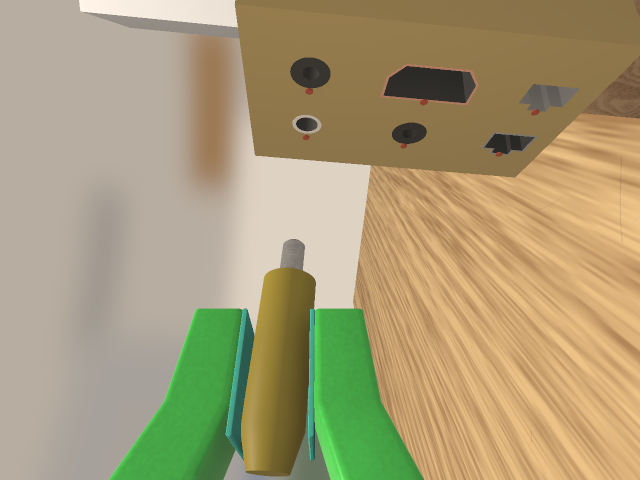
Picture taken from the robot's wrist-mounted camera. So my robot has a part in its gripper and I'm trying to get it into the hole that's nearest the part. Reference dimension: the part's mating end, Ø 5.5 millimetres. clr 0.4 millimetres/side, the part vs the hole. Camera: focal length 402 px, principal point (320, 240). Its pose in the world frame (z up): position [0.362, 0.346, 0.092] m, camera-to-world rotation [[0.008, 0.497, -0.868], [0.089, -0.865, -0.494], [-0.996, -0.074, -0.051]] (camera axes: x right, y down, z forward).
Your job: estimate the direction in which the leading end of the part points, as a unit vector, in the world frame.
[-0.91, 0.41, -0.03]
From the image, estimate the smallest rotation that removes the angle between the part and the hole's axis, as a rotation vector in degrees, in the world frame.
[1, 1, -14]
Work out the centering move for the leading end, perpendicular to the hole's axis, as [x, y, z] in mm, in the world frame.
[-1.1, -1.4, -0.9]
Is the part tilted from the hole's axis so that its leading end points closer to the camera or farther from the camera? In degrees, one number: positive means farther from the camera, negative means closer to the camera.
14
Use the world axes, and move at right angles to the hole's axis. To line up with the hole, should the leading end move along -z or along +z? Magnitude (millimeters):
-z, 0.9 mm
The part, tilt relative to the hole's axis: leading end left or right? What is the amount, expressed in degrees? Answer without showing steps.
Right, 2°
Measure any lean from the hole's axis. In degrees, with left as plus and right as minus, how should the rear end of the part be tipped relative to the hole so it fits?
-2°
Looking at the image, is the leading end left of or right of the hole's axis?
Left
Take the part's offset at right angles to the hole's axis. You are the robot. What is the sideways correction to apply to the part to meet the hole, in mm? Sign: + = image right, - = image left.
+0.9 mm
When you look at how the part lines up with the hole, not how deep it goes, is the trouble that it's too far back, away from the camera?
No
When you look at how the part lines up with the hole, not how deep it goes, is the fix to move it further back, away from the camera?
Yes
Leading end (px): (294, 243)
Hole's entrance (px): (306, 124)
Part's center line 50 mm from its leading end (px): (267, 473)
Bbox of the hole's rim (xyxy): [296, 117, 317, 131]
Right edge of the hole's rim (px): (317, 125)
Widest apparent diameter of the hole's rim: 22 px
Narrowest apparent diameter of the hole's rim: 14 px
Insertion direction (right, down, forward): [0.05, -0.93, 0.37]
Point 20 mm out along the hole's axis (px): (302, 185)
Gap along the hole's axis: 37.8 mm
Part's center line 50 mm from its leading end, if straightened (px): (276, 472)
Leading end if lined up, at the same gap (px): (297, 246)
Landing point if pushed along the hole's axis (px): (304, 120)
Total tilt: 14°
